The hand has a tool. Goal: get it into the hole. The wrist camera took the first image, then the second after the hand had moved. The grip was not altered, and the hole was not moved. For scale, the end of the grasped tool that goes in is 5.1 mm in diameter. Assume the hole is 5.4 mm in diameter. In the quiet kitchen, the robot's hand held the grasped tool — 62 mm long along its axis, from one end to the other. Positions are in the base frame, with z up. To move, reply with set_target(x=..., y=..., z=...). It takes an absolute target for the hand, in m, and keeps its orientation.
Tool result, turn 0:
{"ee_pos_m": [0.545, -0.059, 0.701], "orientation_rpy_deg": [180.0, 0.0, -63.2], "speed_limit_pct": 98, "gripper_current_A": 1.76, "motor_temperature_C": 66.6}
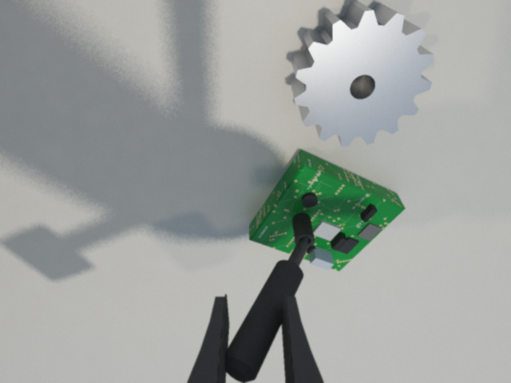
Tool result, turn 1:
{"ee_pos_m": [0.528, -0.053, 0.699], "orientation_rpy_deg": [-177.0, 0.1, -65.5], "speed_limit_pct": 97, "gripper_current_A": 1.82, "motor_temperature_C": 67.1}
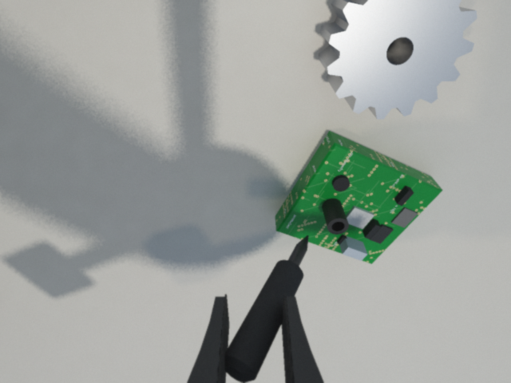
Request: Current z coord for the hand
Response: 0.699

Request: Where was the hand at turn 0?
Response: [0.545, -0.059, 0.701]
